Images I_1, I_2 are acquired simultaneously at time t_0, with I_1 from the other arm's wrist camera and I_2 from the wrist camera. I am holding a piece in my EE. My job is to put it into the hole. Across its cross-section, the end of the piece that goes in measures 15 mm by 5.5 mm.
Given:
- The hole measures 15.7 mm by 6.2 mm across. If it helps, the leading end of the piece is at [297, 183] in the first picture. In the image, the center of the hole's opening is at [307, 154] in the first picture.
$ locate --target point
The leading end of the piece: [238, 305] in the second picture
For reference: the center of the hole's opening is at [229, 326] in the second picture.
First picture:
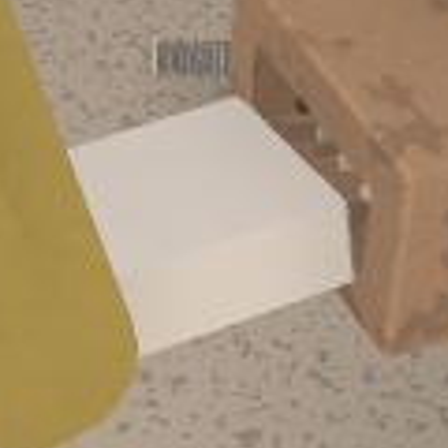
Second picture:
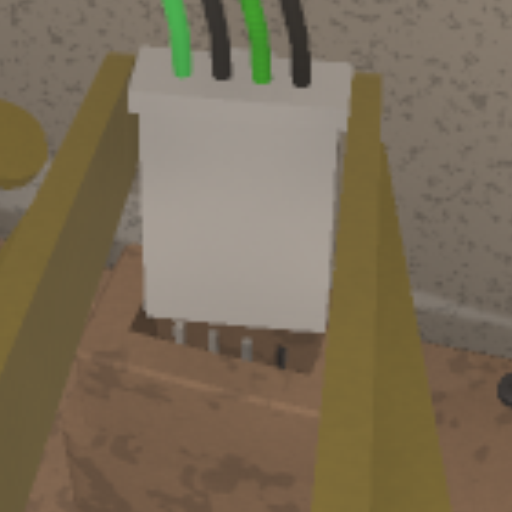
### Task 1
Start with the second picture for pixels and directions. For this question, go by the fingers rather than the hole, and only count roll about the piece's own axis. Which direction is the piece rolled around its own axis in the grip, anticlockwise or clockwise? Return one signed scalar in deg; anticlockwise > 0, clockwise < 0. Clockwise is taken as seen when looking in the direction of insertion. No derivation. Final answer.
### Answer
0
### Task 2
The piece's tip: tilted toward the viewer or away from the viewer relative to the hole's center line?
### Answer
toward
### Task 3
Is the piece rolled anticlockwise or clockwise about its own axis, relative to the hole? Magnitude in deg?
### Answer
11 degrees anticlockwise
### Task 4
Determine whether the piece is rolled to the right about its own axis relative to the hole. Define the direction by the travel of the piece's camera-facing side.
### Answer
yes
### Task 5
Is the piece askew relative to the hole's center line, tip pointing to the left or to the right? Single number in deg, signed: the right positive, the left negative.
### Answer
-1
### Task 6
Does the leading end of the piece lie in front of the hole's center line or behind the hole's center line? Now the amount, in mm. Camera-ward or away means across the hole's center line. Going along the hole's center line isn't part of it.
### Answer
2.0 mm behind
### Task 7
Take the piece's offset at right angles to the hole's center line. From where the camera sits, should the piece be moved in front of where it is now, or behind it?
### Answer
in front
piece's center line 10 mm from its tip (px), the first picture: [142, 235]
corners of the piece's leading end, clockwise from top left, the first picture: [241, 94], [349, 198], [357, 279], [252, 170]
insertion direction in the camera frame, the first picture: [0.91, -0.24, 0.35]
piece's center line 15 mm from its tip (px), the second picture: [240, 170]
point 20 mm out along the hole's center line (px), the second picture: [227, 158]
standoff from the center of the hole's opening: 0.4 mm
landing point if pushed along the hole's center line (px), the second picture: [238, 308]
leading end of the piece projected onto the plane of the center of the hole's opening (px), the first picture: [303, 181]
